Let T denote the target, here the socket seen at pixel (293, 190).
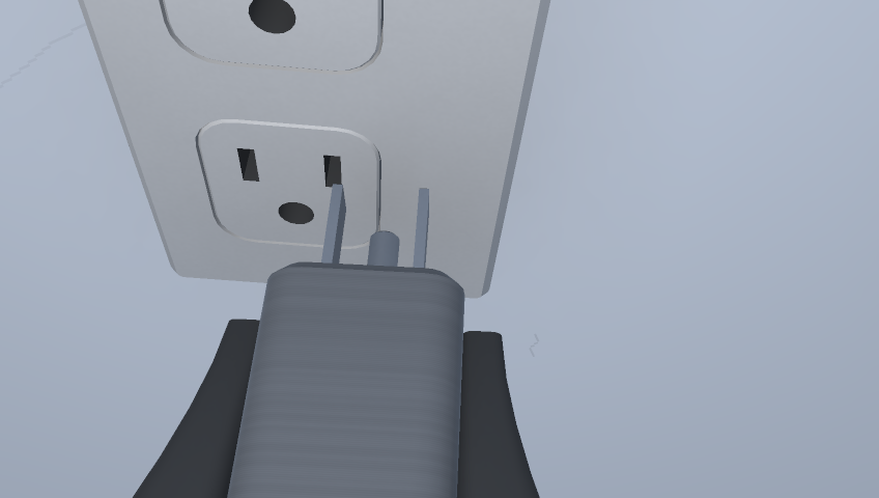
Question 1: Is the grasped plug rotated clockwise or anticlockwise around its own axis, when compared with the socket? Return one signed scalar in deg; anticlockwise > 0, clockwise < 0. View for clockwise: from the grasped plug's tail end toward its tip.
3
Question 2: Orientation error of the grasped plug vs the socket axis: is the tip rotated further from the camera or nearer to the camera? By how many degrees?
3° nearer
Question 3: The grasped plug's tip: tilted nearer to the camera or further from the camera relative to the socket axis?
nearer
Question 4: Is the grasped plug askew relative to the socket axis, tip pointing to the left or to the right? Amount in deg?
0°
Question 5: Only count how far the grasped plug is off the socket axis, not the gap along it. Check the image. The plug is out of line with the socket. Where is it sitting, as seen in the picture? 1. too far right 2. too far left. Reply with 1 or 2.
1
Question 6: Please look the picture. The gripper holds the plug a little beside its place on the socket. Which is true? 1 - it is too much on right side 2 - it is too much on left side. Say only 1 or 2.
1
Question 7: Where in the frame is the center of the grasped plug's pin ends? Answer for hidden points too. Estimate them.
[383, 216]
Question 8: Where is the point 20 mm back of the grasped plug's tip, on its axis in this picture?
[371, 332]
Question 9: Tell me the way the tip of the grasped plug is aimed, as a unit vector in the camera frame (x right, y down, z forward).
[0.04, -0.85, 0.53]
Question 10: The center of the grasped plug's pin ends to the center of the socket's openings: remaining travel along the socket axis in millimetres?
3.1 mm
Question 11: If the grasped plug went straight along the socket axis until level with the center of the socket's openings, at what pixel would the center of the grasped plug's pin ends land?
[385, 200]
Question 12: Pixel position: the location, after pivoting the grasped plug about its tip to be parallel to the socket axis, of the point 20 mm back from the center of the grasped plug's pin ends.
[371, 328]
